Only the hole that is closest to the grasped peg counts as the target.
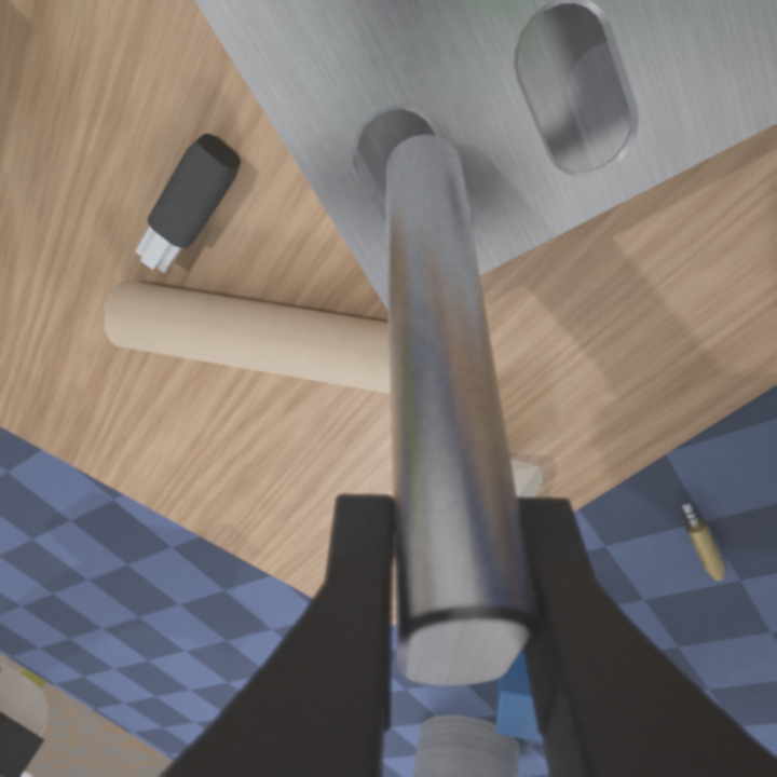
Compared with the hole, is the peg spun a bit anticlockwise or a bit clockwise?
clockwise
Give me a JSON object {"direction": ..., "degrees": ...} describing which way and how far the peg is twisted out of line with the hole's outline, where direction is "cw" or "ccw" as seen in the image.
{"direction": "cw", "degrees": 30}
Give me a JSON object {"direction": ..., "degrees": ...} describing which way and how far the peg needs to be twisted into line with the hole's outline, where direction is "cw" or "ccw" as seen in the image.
{"direction": "ccw", "degrees": 30}
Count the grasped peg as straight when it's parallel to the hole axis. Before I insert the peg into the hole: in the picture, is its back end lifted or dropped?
Dropped
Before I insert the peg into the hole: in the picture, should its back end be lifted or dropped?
Lifted
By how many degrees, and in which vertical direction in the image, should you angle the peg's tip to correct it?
20° down
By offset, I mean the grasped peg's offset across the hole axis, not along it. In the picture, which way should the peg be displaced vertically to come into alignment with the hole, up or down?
Up
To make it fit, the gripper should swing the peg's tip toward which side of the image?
Right
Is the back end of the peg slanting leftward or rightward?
It slants rightward.
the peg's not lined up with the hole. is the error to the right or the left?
to the right
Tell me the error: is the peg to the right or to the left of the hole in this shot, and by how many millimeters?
To the right, 1.2 millimeters
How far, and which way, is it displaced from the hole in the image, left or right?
1.2 mm right
